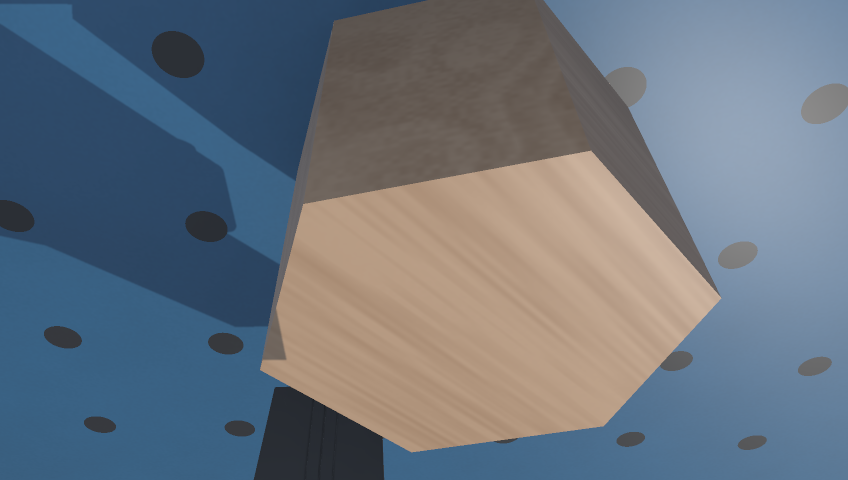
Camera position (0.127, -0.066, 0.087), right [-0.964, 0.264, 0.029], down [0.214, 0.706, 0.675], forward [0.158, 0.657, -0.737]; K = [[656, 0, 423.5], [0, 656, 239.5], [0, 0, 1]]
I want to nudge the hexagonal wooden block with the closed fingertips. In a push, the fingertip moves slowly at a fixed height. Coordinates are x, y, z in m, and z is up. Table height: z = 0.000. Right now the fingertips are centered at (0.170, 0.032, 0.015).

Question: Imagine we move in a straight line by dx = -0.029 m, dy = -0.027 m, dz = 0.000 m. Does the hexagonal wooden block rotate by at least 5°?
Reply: Yes
